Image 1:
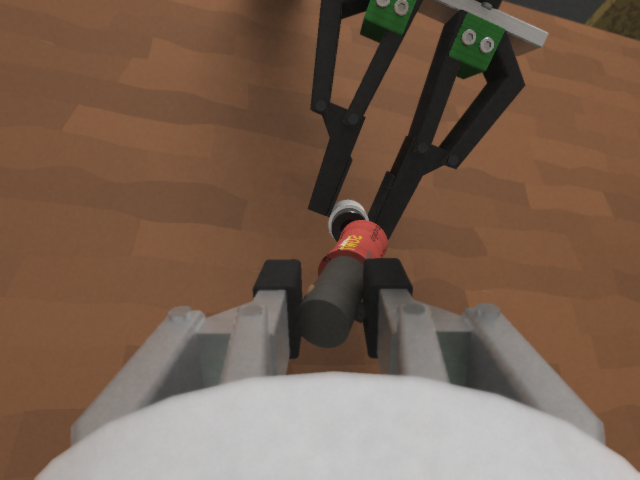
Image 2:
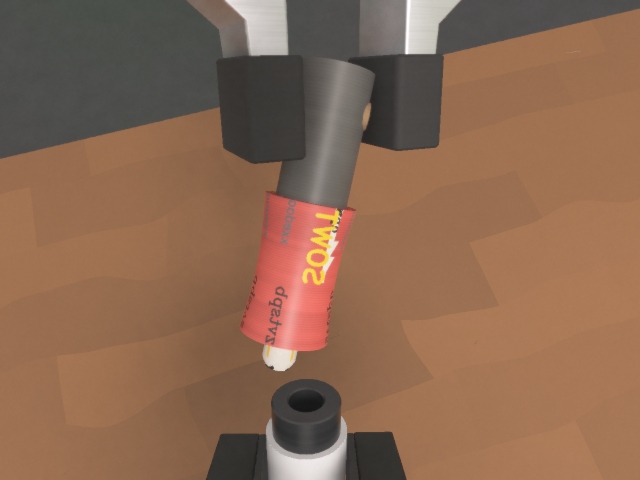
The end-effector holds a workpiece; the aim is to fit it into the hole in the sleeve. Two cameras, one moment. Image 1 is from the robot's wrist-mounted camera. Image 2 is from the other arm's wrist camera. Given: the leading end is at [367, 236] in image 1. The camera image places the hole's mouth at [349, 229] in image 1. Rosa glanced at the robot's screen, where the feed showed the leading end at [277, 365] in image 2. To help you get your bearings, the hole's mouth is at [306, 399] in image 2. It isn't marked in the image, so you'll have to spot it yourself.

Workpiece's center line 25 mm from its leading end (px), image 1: [354, 261]
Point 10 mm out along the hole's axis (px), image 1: [350, 234]
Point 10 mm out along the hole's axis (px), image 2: [305, 363]
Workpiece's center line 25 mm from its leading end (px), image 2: [299, 257]
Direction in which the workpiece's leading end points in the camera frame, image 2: [-0.21, 0.97, 0.15]
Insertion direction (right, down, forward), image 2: [0.00, 0.93, 0.37]
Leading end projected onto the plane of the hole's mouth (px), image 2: [278, 405]
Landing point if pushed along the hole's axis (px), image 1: [364, 229]
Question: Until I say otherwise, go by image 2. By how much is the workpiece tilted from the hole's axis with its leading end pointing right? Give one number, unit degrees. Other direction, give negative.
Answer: -13
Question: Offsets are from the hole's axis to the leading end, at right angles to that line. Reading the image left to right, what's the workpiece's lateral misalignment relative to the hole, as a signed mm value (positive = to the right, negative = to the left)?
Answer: -6.5 mm
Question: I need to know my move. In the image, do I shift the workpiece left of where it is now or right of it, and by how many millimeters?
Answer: Right of it, 6.5 mm
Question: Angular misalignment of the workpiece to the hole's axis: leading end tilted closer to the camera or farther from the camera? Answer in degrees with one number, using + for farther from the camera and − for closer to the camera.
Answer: -12
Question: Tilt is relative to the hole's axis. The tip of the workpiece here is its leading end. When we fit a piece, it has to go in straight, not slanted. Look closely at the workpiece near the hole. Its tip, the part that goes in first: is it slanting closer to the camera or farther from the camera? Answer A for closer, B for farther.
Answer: A
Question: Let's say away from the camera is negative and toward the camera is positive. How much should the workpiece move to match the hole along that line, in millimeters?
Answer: -1.9 mm
